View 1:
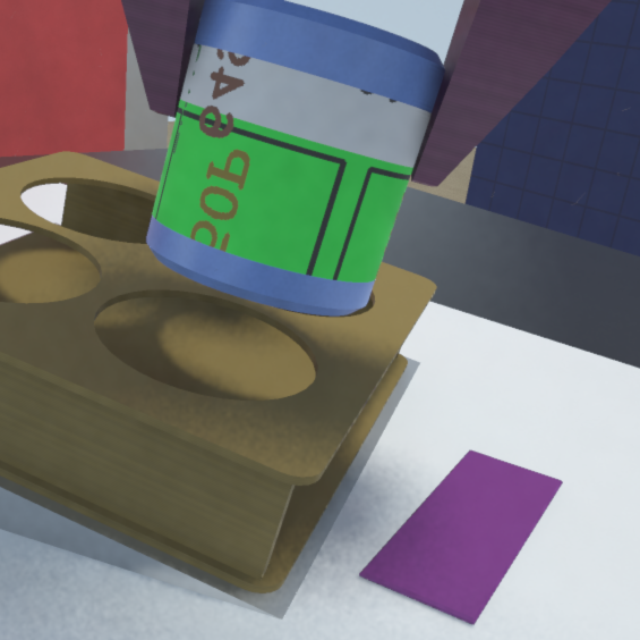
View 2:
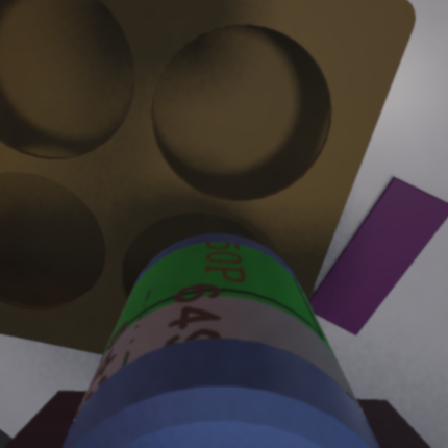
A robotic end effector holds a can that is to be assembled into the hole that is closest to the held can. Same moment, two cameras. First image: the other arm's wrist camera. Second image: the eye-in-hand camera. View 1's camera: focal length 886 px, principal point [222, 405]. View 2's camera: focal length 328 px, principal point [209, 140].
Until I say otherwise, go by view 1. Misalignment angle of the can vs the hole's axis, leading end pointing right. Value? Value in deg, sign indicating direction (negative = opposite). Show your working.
Leading end at [254, 279]
30 mm back along its center line: [300, 121]
If it were straight, that would be at [296, 123]
The difference has a component of 3.7 px right
At about 5.57 px/mm, that's 3.7 / 5.57 = 0.7 mm
Its rear end leans asin(0.7 / 30) = 1° that way, so its leading end points left
Answer: -1
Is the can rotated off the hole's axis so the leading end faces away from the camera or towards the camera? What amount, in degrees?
towards, 10°
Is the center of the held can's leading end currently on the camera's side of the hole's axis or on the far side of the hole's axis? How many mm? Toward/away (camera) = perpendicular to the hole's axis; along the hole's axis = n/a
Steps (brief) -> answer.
View 1: leading end at [254, 279], hole at [207, 340]
View 2: leading end at [216, 315], hole at [197, 282]
Let g be the gap along the axis, d the offset away from view 1's camera, and s the offset to the right in view 1
s ≈ 5.9 mm
In view 1 it looks 13.6 mm out along the axis: 0.91 g + 0.42 d - 0.01 s = 13.6
In view 2 it looks 7.1 mm out along the axis: 0.63 g - 0.77 d - 0.11 s = 7.1
Solving: g = 14.3 mm, d = 1.6 mm
Answer: far side, 1.6 mm
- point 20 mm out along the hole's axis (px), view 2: [192, 340]
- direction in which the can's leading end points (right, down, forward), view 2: [0.01, -0.10, 0.99]
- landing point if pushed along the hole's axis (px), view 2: [217, 276]
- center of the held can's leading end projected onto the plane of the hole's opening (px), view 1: [236, 344]
